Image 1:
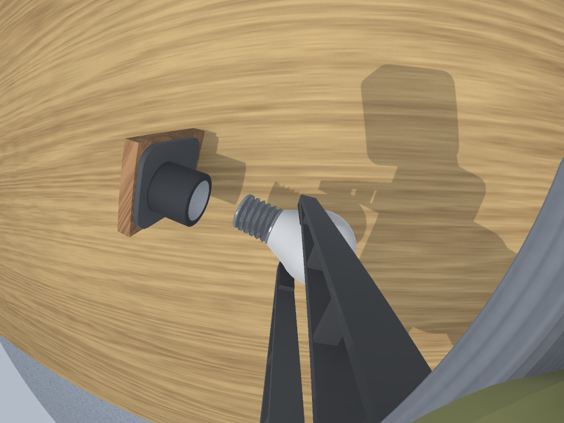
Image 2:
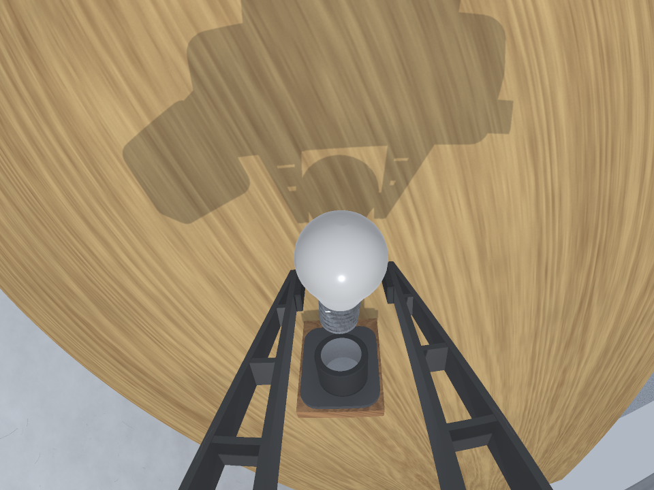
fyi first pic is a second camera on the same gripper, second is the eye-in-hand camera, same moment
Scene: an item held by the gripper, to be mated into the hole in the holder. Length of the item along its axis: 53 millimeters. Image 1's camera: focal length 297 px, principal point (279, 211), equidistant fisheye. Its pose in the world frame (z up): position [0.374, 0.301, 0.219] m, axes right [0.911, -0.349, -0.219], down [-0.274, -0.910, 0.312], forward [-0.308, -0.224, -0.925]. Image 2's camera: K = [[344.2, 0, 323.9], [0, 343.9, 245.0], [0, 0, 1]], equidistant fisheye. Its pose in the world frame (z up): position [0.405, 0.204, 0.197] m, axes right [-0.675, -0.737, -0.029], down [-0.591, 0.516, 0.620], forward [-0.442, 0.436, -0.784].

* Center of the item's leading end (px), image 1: (241, 210)
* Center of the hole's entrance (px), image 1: (199, 200)
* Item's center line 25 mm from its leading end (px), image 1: (292, 235)
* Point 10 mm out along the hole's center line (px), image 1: (219, 208)
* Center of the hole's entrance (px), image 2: (341, 354)
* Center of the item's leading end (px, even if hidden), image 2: (338, 318)
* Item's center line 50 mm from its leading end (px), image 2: (342, 228)
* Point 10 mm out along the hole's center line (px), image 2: (339, 341)
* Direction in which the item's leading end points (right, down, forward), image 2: [0.01, 0.73, 0.68]
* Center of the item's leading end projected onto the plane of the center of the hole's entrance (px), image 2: (341, 343)
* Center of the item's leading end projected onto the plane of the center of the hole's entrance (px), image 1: (205, 197)

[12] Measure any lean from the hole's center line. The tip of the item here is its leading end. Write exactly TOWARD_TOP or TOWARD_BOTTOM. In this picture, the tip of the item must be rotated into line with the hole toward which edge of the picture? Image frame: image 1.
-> TOWARD_BOTTOM

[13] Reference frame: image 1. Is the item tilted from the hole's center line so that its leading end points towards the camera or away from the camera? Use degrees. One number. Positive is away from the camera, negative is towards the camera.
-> +2

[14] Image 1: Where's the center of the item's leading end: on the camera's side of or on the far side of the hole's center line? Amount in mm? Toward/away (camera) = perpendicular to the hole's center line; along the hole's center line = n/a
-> Far side, 5.6 mm

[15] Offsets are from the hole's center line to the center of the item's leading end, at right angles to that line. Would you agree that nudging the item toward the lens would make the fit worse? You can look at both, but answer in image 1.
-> No
